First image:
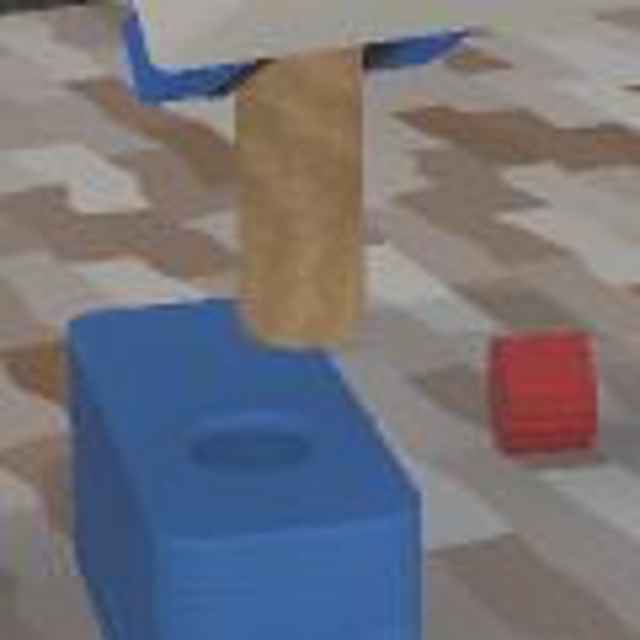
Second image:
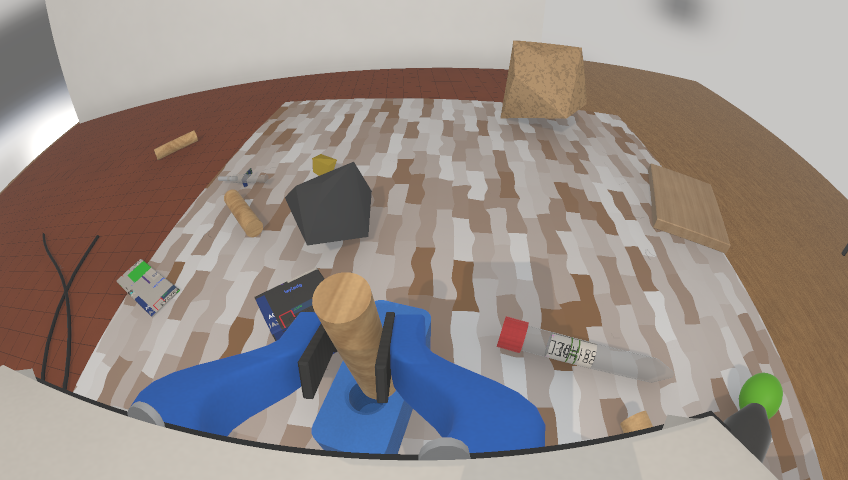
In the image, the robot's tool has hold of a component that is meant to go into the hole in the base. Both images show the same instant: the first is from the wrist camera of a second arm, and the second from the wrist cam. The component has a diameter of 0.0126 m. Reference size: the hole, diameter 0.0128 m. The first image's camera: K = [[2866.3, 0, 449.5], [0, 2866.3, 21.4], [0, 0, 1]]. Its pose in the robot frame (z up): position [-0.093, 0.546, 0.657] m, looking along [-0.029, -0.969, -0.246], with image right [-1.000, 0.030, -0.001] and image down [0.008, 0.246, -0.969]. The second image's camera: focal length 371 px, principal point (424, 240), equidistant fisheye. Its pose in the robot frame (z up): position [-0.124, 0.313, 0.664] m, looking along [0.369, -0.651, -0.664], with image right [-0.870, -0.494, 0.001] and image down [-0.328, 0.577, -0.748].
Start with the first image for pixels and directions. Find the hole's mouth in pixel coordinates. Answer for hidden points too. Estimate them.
(251, 440)

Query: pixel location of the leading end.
(301, 318)

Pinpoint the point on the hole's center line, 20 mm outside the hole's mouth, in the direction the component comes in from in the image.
(247, 251)

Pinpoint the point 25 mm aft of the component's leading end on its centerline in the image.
(299, 89)

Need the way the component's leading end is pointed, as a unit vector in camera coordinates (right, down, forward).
[-0.01, 0.93, 0.37]

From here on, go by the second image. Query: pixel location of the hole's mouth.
(366, 394)

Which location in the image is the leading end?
(379, 381)

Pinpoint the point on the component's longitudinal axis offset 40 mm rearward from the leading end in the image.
(351, 319)

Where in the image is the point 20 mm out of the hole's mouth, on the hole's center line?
(358, 367)

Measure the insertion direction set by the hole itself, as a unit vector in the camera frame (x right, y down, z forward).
[0.00, 0.75, 0.66]

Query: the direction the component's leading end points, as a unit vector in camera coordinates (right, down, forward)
[0.06, 0.67, 0.74]

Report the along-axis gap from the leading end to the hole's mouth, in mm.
12 mm

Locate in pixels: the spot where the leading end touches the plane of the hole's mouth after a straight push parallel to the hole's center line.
(382, 396)

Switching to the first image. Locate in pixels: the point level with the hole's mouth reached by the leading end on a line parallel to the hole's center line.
(303, 430)

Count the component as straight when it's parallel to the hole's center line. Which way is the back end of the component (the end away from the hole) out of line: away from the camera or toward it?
Toward it

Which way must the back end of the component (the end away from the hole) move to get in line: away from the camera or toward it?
Away from the camera

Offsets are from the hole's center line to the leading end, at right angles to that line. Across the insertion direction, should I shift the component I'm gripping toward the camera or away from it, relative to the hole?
I should shift it toward the camera.

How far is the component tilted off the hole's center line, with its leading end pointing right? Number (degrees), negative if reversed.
0

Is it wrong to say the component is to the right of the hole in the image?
No

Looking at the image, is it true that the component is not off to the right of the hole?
No

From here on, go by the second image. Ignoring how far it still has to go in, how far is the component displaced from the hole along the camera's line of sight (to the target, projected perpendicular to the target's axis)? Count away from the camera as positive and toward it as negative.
-2 mm

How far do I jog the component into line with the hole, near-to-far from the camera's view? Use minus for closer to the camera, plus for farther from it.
+2 mm
